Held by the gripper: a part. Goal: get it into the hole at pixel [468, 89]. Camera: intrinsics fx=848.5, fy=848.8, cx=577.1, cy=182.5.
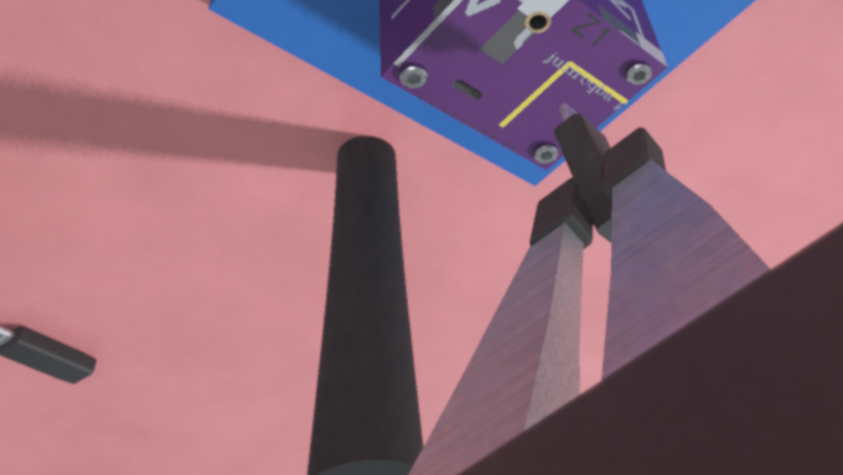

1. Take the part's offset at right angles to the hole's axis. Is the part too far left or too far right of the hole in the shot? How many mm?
Right, 22.9 mm
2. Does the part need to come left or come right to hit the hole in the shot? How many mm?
Left, 22.9 mm
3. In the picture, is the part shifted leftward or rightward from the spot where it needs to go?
It's shifted rightward.
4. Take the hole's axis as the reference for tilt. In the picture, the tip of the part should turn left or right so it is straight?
right
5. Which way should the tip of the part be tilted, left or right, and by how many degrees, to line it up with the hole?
Right, 7.2 degrees
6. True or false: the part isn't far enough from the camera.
True
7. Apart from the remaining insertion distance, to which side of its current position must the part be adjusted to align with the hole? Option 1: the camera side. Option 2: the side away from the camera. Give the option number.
2
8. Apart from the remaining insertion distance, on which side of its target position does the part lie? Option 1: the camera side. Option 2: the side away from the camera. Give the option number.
1
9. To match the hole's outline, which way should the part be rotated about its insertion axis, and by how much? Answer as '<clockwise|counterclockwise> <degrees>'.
counterclockwise 9.8
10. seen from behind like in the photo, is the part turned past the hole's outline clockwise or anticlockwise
clockwise
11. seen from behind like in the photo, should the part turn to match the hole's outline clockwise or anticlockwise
anticlockwise
